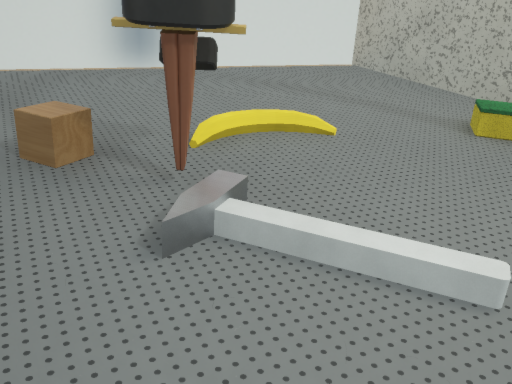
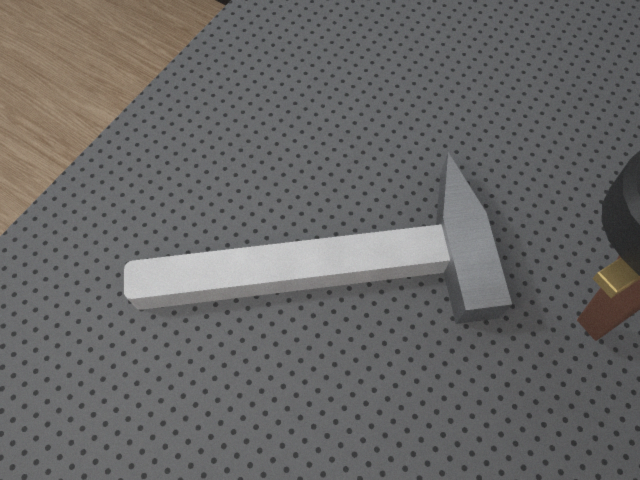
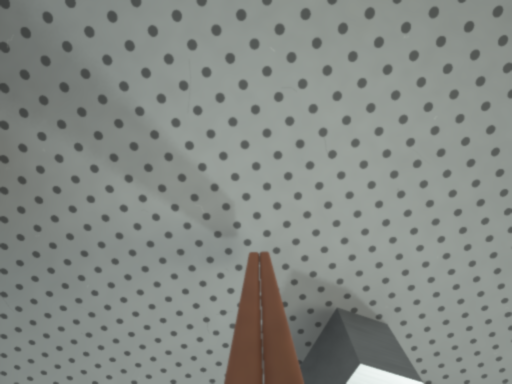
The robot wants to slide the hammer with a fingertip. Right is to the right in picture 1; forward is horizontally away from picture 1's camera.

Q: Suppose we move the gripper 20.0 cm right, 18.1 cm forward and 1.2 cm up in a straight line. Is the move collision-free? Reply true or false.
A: true
